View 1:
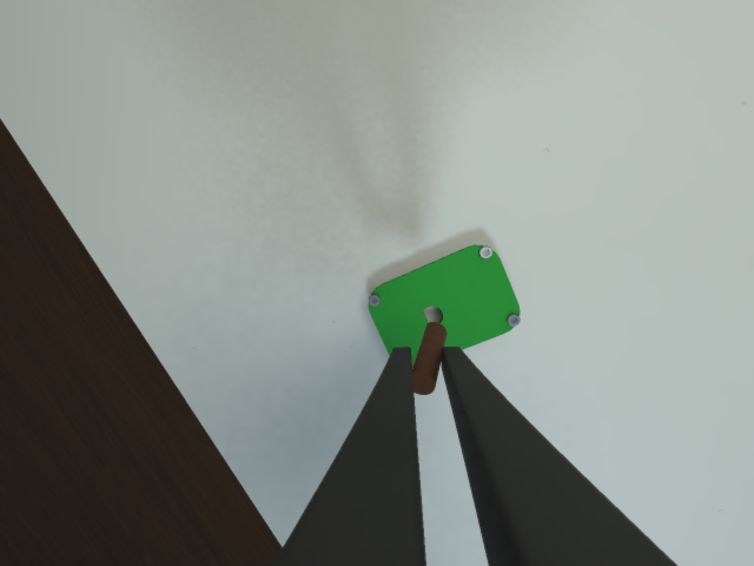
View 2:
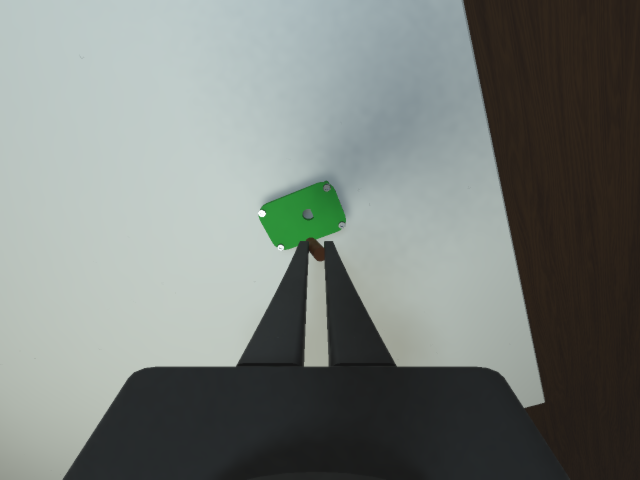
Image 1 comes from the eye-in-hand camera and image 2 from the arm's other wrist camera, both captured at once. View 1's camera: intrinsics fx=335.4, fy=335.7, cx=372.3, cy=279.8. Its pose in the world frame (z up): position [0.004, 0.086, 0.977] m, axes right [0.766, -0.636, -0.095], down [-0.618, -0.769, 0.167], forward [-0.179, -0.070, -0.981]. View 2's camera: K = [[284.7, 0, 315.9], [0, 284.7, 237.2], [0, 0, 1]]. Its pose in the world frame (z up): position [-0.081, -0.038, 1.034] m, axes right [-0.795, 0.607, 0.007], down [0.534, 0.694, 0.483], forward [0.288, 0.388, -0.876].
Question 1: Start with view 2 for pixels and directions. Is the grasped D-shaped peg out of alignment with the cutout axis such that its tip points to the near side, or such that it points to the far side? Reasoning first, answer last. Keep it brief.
Tip at (310, 243)
20 mm back along its center line: (317, 250)
If it were straight, that would be at (310, 258)
The difference has a component of 6.6 px to the near side
At about 1.23 px/mm, that's 6.6 / 1.23 = 5.4 mm
Its rear end leans asin(5.4 / 20) = 16° that way, so its tip points to the far side
Final answer: Far side
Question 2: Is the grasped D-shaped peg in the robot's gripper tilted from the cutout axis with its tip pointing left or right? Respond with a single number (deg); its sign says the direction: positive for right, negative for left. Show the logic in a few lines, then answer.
Tip at (310, 243)
20 mm back along its center line: (317, 250)
If it were straight, that would be at (310, 258)
The difference has a component of 6.5 px right
At about 1.45 px/mm, that's 6.5 / 1.45 = 4.5 mm
Its rear end leans asin(4.5 / 20) = 13° that way, so its tip points left
Final answer: -13
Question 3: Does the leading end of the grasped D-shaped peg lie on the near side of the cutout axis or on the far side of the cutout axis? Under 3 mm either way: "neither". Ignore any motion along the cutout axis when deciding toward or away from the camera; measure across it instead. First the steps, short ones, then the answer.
View 2: tip at (310, 243), cutout at (308, 214)
View 1: tip at (434, 332), cutout at (432, 316)
Let g be the gap along the axis, d the offset away from view 2's camera, and s the offset to the right in view 2
s ≈ 2.5 mm
In view 2 it looks 21.6 mm out along the axis: 0.41 g + 0.91 d - 0.01 s = 21.6
In view 1 it looks 6.2 mm out along the axis: 0.28 g - 0.92 d - 0.28 s = 6.2
Solving: g = 41.4 mm, d = 5.1 mm
Final answer: Far side
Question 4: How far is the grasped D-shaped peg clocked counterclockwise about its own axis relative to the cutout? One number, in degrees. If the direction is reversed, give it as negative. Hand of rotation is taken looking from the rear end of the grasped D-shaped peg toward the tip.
-22
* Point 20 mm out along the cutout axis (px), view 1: (435, 328)
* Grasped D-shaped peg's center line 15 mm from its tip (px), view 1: (428, 355)
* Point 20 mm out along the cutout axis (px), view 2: (308, 224)
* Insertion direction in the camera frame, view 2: [-0.01, -0.48, 0.88]
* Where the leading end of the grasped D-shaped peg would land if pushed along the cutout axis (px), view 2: (311, 220)
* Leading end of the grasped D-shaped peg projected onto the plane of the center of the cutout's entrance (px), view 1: (427, 306)
